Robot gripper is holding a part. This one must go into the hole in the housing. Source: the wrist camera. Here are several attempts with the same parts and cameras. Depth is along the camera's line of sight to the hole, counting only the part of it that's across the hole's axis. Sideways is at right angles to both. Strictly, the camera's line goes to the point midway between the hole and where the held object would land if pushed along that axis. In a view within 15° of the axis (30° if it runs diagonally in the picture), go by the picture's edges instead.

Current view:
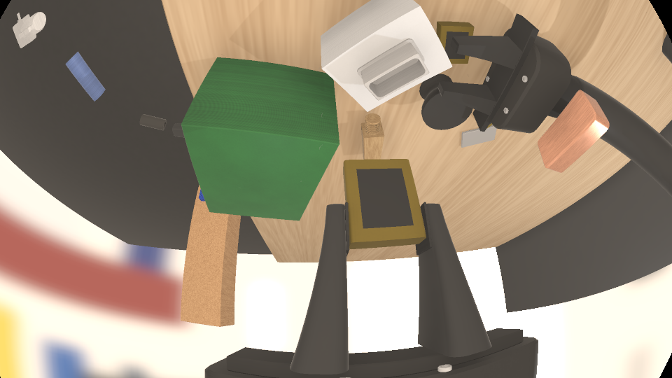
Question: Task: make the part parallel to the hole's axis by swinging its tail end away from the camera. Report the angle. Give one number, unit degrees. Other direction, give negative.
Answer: 0.0
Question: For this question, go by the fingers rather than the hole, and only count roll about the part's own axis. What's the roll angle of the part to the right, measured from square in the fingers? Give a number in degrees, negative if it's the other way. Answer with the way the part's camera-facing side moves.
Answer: -0.1
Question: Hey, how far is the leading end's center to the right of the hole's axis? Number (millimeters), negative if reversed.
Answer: -22.5
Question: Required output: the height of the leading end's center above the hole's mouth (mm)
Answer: 49.2

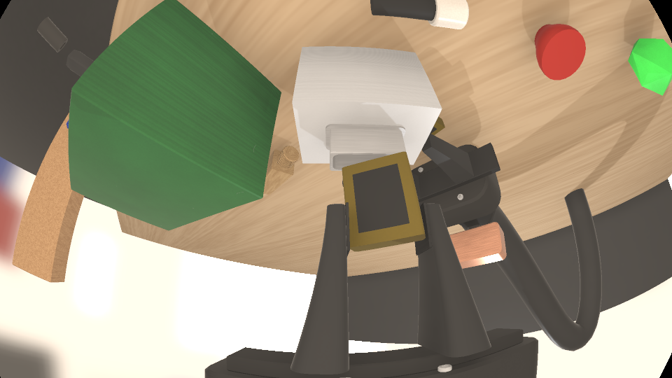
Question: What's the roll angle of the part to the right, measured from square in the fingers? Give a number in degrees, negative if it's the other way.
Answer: -23.6
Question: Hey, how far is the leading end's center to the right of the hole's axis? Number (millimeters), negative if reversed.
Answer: +3.6
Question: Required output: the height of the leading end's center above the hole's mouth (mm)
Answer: 4.3

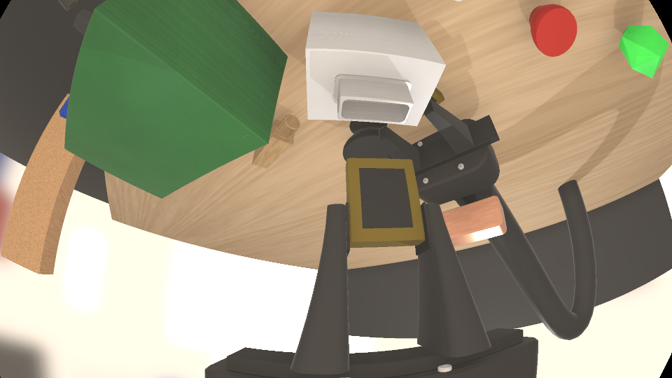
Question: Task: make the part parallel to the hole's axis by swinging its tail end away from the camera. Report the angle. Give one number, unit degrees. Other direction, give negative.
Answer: 0.0
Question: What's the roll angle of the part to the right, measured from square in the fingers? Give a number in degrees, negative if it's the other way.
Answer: 0.0
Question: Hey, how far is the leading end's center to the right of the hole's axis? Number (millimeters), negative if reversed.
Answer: -2.1
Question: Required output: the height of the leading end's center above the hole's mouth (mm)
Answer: 25.5

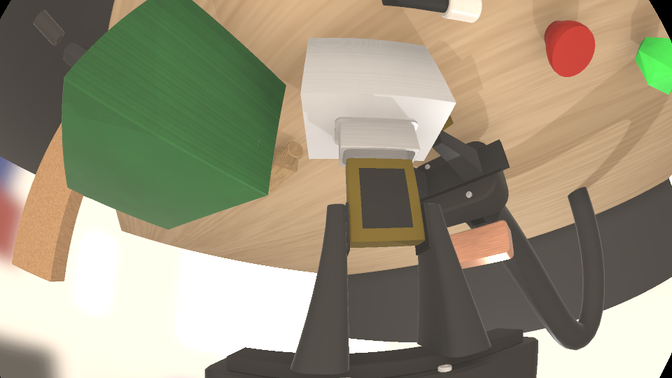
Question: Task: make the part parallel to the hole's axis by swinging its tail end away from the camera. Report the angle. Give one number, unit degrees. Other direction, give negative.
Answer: 0.0
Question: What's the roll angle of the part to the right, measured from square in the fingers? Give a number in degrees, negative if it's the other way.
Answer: 0.0
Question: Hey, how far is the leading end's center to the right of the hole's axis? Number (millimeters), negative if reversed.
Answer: -0.5
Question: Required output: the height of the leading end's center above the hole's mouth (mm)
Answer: 2.8

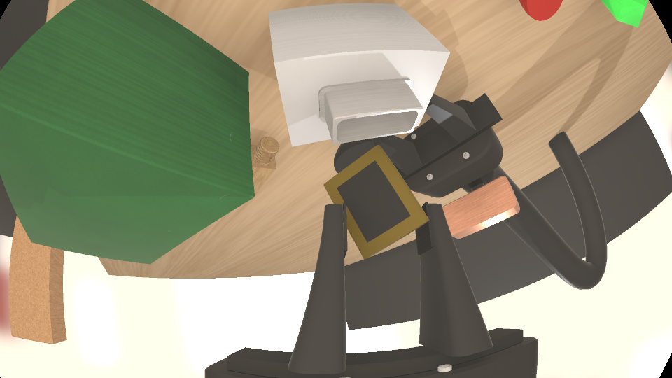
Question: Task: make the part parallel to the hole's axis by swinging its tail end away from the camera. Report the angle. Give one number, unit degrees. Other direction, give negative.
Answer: -5.8
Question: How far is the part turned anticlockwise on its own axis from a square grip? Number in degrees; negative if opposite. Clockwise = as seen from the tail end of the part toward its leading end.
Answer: +30.2
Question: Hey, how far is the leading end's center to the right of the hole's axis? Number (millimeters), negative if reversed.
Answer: -15.5
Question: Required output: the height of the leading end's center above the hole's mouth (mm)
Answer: 4.6

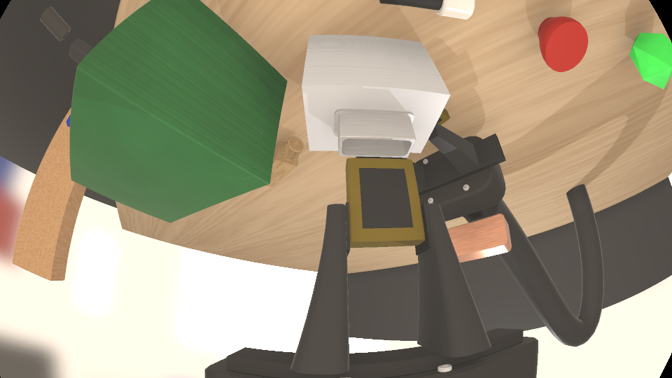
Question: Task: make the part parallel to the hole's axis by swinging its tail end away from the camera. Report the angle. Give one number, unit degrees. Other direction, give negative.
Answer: 0.0
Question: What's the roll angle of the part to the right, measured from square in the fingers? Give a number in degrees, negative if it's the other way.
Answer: 0.0
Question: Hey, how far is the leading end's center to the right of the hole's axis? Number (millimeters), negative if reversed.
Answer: 0.0
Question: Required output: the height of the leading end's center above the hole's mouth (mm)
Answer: 9.4
